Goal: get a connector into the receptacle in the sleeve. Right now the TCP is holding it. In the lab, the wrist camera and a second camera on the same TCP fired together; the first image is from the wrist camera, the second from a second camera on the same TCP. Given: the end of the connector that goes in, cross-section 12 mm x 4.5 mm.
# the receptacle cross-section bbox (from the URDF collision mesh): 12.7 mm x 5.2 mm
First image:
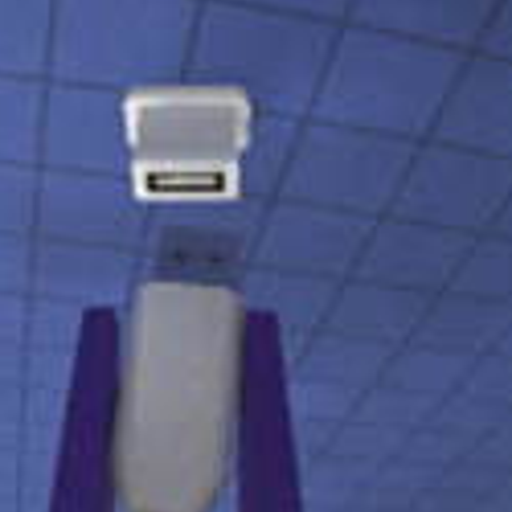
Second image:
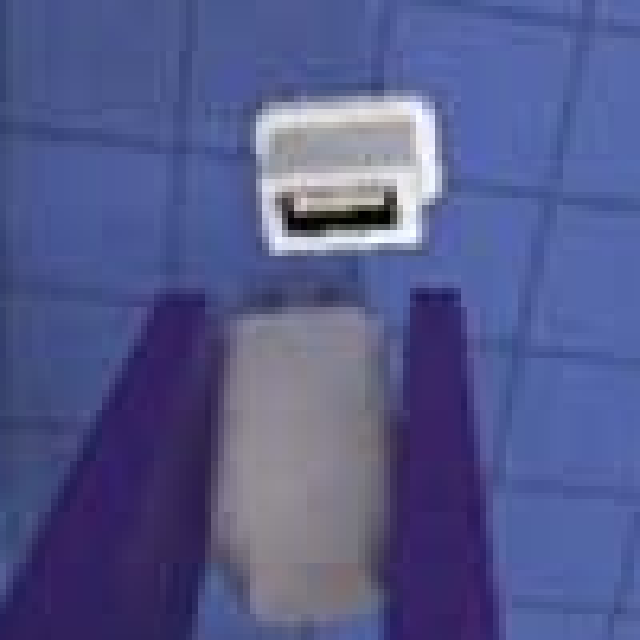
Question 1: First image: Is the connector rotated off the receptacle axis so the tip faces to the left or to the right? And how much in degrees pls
5° right
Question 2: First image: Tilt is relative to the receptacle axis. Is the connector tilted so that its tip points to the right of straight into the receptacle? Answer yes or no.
yes
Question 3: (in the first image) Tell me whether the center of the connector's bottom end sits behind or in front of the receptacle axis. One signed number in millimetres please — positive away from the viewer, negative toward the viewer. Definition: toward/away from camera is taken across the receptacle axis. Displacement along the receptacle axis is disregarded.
-1.8
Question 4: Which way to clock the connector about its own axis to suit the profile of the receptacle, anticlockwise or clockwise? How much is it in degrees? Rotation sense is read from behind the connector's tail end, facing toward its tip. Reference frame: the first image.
3° anticlockwise
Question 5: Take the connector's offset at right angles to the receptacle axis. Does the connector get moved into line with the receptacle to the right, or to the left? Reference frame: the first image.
left
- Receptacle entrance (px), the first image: (185, 182)
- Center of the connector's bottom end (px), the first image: (201, 235)
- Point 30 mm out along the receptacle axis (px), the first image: (177, 343)
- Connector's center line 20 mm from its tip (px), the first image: (185, 350)
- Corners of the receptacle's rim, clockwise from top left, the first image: (144, 171), (224, 171), (225, 192), (146, 192)
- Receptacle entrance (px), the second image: (339, 212)
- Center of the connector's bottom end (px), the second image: (304, 286)
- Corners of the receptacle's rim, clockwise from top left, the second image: (277, 195), (396, 187), (400, 229), (284, 237)
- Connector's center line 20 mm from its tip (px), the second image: (306, 401)
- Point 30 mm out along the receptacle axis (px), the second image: (319, 374)
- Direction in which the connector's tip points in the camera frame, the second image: [-0.13, -0.49, 0.86]
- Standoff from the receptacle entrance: 12.1 mm
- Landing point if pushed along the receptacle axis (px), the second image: (313, 227)
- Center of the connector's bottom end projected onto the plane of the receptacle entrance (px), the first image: (203, 175)
